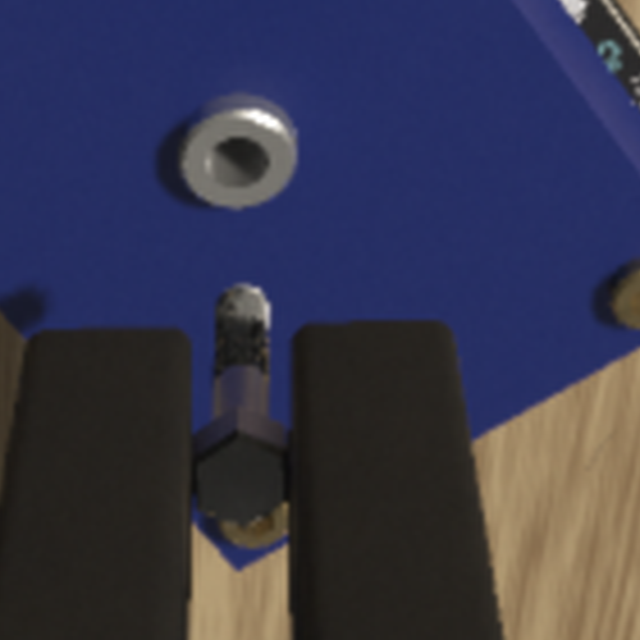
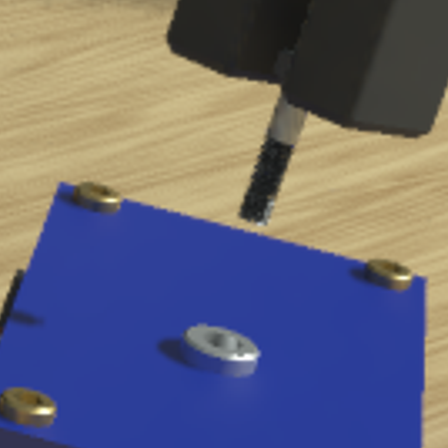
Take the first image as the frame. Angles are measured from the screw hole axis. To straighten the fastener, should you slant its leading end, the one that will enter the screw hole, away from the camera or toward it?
toward
